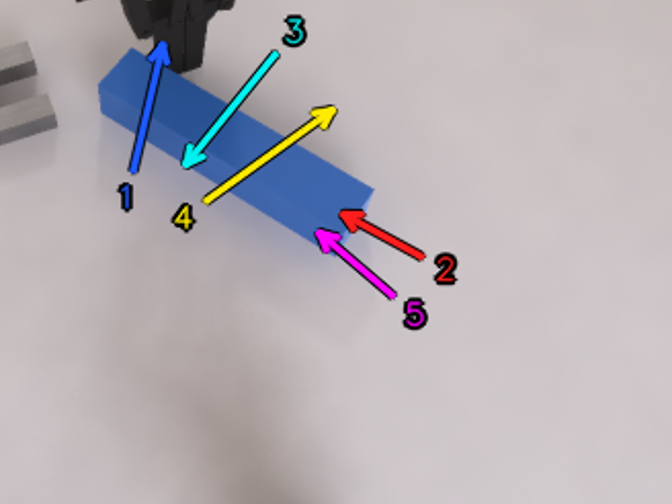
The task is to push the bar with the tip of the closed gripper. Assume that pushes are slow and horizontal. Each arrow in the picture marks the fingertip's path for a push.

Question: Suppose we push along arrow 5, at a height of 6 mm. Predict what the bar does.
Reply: It slides along with almost no turn.
